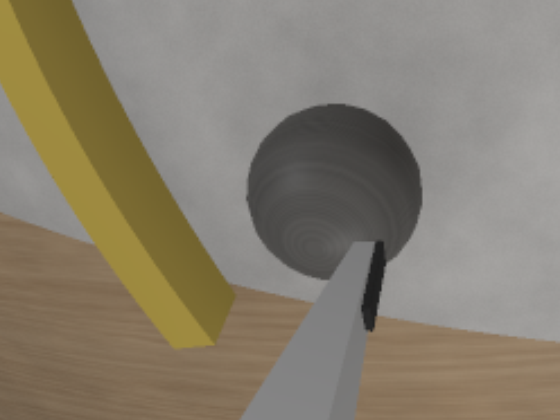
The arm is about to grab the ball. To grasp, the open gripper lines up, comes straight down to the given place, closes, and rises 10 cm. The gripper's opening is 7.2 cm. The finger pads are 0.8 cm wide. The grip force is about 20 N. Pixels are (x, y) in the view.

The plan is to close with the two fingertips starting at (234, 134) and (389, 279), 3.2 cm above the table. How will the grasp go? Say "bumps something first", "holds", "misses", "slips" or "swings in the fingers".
holds
